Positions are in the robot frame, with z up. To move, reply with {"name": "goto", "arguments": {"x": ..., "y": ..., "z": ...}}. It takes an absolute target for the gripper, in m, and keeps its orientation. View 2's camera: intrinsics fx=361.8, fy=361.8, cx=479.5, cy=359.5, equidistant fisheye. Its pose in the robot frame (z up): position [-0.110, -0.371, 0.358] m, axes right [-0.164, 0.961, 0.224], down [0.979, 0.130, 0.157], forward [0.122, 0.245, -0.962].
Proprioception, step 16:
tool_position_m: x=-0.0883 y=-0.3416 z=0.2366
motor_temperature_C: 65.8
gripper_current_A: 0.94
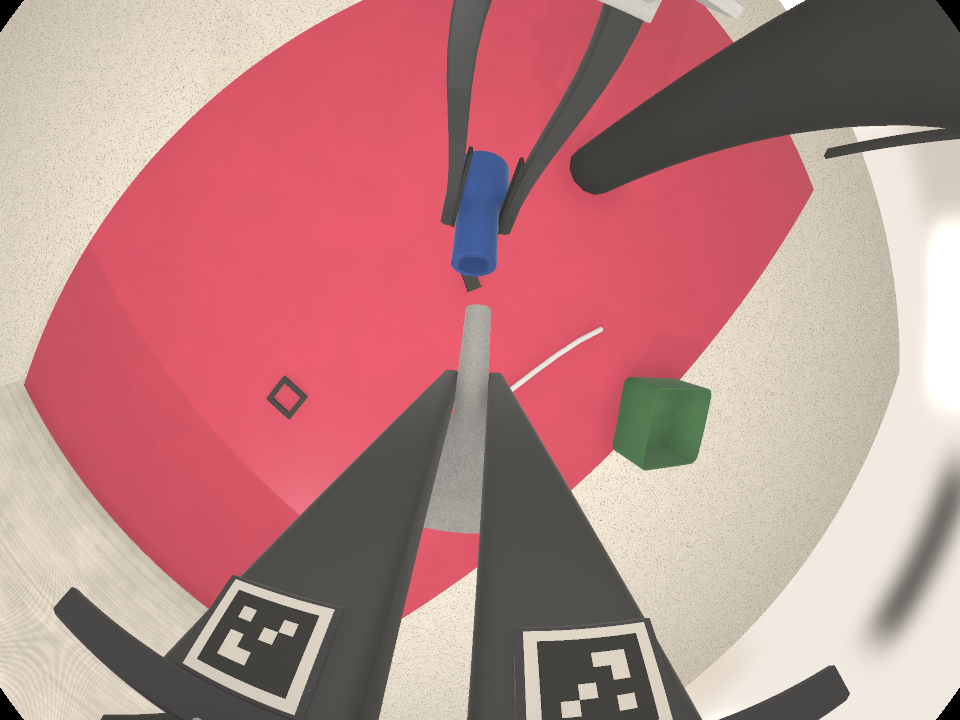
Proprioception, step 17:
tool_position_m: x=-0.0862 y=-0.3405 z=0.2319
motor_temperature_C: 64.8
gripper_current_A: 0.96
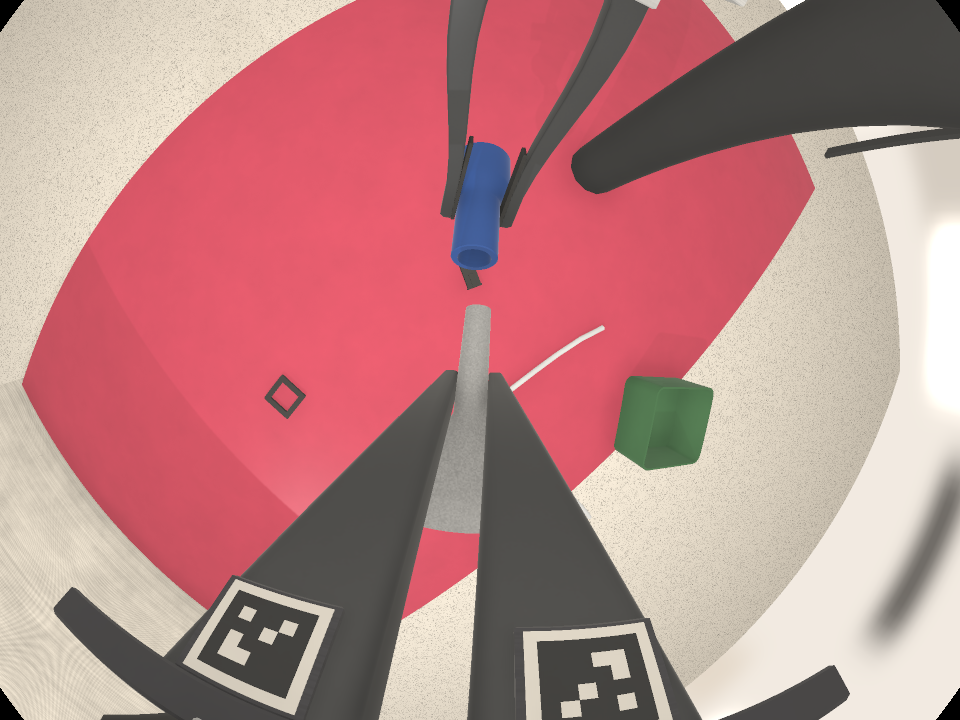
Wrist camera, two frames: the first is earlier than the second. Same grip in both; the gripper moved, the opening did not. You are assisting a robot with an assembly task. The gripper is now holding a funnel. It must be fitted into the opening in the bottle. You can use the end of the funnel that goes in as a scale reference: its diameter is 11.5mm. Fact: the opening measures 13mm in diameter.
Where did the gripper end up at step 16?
x=-0.0883 y=-0.3416 z=0.2366
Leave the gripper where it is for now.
{"name": "goto", "arguments": {"x": -0.0862, "y": -0.3405, "z": 0.2319}}
